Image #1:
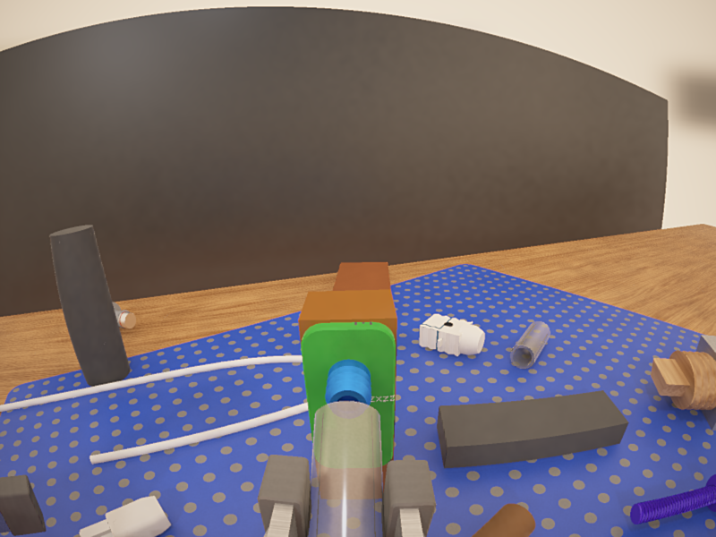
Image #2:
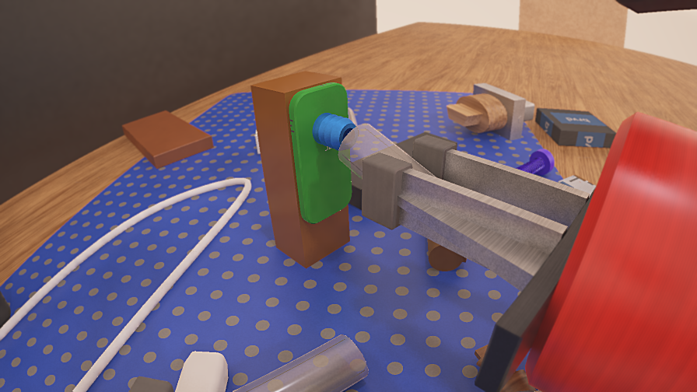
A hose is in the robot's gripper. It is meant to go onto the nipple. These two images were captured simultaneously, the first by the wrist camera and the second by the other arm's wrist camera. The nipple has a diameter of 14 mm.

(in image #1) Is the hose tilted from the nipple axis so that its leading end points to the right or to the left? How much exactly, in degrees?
Left, 1 degree
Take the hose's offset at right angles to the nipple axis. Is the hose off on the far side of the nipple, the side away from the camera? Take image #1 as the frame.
Yes
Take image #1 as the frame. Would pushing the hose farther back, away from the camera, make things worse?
Yes
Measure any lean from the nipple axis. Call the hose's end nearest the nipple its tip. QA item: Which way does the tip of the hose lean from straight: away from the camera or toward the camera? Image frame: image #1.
The tip leans 21° toward the camera.
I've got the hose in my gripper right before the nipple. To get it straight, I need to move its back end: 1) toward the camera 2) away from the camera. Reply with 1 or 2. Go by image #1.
1
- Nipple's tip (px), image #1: (348, 404)
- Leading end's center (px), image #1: (347, 417)
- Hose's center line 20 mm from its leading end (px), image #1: (346, 481)
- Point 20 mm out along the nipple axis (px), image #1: (346, 452)
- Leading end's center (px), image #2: (355, 142)
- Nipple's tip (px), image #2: (348, 136)
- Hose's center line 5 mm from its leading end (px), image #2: (363, 149)
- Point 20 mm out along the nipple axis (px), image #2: (386, 148)
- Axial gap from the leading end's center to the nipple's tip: 4 mm
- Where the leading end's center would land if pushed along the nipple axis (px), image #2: (348, 140)
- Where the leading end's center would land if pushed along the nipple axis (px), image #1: (347, 409)
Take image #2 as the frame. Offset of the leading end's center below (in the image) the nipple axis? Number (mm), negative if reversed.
2
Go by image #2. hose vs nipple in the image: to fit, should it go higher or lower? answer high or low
high
